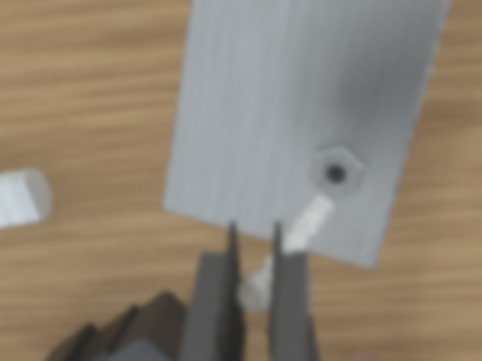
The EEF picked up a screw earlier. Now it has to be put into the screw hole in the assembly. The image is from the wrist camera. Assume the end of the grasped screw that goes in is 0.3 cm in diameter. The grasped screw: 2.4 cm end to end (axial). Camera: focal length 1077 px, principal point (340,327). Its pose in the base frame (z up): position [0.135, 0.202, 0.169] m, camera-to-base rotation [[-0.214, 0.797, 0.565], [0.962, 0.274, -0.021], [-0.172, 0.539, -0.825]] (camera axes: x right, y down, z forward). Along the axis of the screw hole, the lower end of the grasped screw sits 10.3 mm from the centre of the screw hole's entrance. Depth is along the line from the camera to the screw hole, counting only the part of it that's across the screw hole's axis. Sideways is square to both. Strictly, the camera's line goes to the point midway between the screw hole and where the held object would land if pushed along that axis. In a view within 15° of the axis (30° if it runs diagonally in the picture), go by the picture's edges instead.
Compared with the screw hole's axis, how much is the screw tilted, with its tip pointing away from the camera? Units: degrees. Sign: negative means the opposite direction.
-6

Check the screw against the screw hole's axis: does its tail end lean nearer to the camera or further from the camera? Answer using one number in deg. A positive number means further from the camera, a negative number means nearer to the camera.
6

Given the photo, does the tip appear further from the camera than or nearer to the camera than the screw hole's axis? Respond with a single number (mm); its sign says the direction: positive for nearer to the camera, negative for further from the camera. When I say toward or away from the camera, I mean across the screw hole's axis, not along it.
0.0

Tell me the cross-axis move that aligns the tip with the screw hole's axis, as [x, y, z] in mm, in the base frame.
[0.0, 0.0, 0.0]

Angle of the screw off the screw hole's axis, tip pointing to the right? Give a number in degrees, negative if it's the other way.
8

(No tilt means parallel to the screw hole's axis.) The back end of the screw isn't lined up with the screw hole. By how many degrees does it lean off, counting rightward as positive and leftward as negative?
-8°

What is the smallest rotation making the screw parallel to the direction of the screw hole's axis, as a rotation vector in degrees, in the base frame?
[-9, -5, 0]

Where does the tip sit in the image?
(323,205)

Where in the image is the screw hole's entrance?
(336,174)

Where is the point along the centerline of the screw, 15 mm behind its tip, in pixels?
(282,259)

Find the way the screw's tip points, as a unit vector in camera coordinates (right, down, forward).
[0.34, -0.55, 0.76]

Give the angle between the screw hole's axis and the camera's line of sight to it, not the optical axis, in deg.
27

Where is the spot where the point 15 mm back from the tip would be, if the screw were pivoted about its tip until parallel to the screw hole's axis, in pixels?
(301,256)

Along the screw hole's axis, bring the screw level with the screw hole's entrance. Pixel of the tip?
(335,174)
